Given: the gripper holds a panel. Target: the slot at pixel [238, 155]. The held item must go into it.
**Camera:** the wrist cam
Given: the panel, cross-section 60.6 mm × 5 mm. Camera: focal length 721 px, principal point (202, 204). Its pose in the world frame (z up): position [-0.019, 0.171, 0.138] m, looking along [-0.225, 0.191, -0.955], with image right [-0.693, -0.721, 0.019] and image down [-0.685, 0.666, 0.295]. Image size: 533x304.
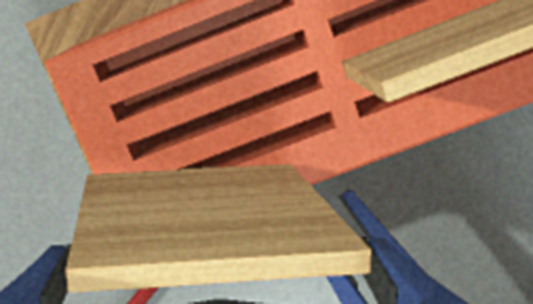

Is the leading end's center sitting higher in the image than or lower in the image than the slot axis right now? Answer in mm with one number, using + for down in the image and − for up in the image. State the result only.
+5.1
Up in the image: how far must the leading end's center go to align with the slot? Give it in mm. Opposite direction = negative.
+5.1
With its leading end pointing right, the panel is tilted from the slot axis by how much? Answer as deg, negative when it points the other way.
-5
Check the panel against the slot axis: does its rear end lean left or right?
right
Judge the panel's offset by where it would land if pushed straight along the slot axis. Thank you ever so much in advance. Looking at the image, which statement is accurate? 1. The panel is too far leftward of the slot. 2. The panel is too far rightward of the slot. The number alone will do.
1
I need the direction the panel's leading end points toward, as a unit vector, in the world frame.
[0.05, 0.06, -1.00]
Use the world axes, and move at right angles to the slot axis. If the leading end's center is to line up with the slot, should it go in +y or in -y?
-y
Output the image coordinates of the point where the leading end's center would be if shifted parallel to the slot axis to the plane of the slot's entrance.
(190, 171)
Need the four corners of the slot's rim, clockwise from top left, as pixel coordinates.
(142, 182), (331, 110), (336, 127), (149, 198)
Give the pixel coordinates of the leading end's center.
(190, 176)
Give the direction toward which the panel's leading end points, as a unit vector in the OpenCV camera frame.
[-0.10, -0.28, 0.95]
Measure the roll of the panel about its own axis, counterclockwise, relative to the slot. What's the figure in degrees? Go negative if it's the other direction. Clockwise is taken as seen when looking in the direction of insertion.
-20
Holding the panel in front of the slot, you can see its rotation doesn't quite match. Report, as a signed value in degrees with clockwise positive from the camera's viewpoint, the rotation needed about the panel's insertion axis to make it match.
-20 degrees
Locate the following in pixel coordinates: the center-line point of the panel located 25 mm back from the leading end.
(197, 200)
